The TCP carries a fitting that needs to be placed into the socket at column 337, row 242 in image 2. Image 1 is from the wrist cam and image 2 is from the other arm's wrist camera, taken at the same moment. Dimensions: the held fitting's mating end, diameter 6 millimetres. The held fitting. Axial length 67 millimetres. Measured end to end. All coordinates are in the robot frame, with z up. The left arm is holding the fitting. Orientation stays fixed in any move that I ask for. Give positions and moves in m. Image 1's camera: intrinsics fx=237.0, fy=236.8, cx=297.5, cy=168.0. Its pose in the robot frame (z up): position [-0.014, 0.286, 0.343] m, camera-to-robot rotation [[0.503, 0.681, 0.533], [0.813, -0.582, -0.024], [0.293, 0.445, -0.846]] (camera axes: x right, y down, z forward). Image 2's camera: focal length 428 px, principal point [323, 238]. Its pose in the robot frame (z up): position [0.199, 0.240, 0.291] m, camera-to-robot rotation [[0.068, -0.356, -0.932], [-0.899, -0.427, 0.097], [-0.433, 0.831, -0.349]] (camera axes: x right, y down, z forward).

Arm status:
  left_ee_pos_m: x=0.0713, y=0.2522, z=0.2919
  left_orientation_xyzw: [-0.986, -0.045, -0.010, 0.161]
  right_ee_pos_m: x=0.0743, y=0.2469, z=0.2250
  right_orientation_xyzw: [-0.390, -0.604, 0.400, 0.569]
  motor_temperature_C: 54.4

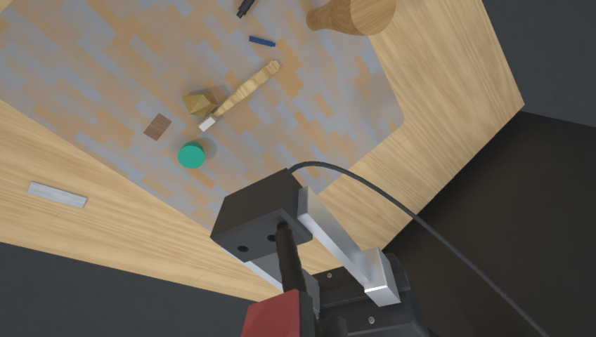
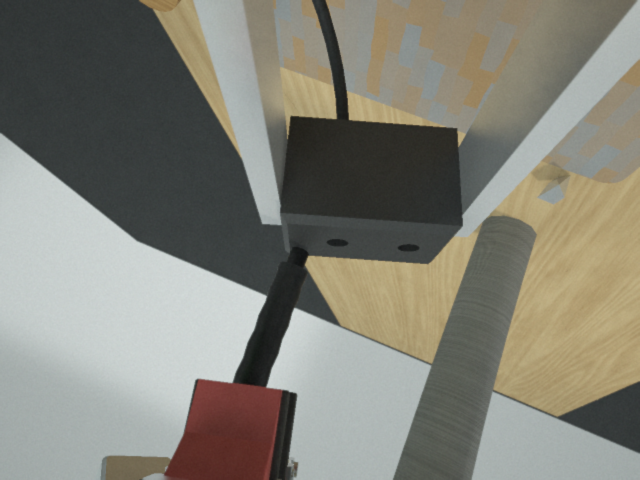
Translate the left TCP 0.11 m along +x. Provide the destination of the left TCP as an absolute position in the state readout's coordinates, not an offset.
x=0.1813, y=0.2522, z=0.2919
